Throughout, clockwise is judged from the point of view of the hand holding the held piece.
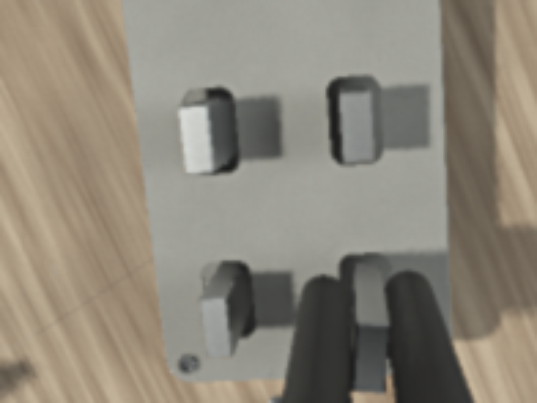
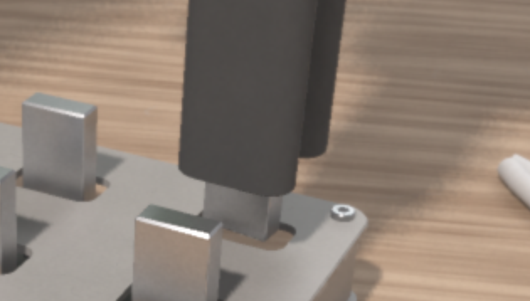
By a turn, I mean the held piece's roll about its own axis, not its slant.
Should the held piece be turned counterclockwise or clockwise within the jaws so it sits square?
Counterclockwise
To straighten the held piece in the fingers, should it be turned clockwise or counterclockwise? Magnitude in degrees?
Counterclockwise, 7 degrees
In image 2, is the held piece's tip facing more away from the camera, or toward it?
Away
